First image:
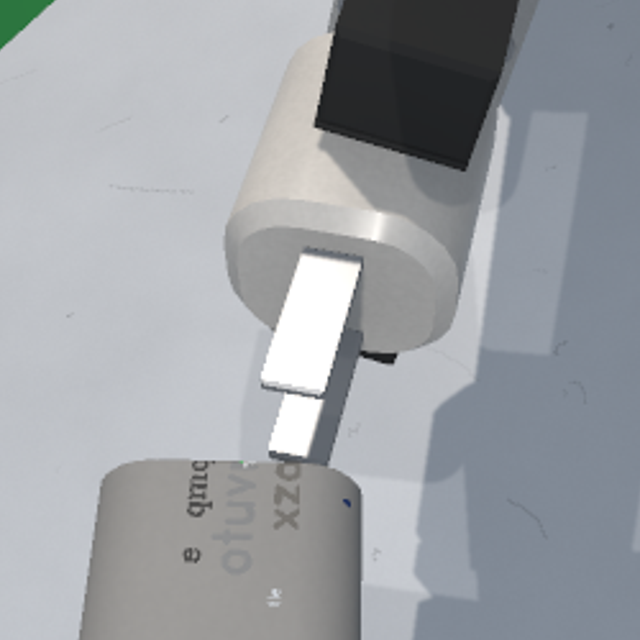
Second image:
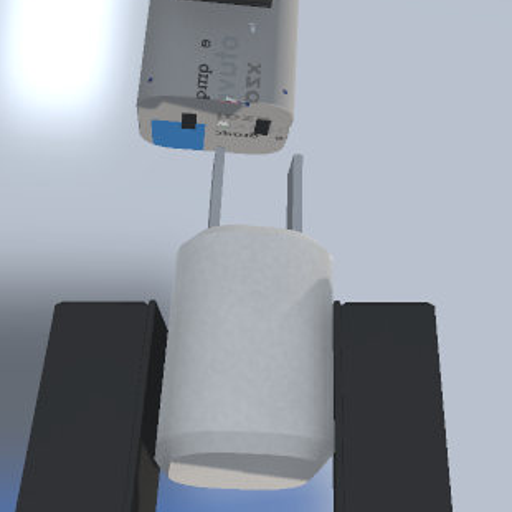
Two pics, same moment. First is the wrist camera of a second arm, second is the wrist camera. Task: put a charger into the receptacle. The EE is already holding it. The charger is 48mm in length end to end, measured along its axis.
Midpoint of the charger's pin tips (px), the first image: [294, 428]
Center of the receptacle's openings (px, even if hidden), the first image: [254, 518]
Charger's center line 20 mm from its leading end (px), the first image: [340, 277]
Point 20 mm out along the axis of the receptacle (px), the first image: [264, 356]
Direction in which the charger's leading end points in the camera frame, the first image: [-0.24, 0.78, -0.57]
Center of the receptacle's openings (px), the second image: [225, 124]
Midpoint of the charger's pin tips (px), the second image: [257, 159]
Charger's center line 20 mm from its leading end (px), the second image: [251, 271]
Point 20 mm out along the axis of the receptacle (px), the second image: [216, 238]
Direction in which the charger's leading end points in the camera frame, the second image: [0.01, -0.81, 0.58]
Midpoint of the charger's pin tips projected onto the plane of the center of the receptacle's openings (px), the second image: [259, 118]
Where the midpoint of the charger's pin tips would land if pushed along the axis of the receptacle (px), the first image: [291, 491]

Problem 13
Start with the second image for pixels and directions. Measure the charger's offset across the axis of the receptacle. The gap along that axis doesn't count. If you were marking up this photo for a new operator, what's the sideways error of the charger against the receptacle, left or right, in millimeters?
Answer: Right, 5.8 mm

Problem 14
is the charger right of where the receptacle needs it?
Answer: yes

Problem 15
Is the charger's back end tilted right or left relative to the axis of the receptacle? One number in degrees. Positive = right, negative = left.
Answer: 0

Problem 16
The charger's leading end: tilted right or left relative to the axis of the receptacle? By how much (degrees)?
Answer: 0 deg

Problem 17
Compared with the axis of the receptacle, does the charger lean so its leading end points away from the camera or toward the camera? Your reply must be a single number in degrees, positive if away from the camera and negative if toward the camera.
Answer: 12

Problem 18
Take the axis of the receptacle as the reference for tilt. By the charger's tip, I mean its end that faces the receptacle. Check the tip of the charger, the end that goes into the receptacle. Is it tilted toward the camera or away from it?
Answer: Away from it

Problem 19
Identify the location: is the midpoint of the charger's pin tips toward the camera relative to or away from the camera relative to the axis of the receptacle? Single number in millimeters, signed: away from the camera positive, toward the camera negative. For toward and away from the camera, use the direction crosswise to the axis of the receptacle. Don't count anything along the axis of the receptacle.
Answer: -3.6

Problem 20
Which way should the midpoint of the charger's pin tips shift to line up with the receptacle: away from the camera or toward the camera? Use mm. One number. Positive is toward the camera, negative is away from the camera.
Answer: -3.6

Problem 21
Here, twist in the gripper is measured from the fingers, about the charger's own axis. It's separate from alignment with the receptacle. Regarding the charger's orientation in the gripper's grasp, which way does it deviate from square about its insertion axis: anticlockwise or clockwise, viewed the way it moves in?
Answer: Clockwise

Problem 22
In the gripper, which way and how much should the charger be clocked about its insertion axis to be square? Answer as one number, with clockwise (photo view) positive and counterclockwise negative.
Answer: -11°

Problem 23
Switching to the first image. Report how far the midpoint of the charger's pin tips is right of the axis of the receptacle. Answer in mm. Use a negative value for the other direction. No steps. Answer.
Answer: 3.5
